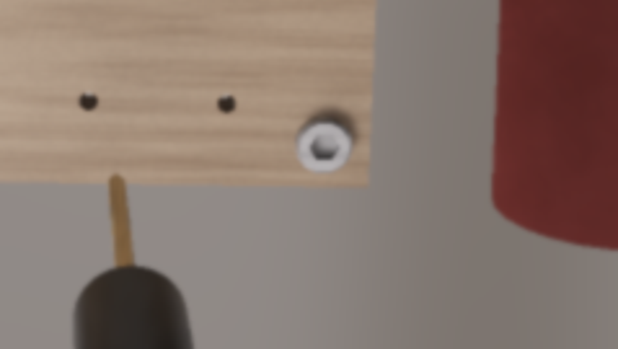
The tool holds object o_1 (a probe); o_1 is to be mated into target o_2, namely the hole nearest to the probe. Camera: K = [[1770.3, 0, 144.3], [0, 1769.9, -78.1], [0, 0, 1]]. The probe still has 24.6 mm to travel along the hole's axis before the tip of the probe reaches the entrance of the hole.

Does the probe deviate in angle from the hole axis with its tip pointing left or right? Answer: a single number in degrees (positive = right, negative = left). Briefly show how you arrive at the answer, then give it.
Tip at (115, 174)
30 mm back along its center line: (127, 293)
If it were straight, that would be at (107, 292)
The difference has a component of 20.2 px right
At about 11.61 px/mm, that's 20.2 / 11.61 = 1.7 mm
Its back end leans asin(1.7 / 30) = 3° that way, so its tip points left
=> -3
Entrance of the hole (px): (88, 101)
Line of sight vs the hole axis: 17°
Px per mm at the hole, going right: 8.6
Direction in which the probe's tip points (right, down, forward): [-0.05, -0.20, 0.98]
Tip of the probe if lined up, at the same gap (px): (79, 172)
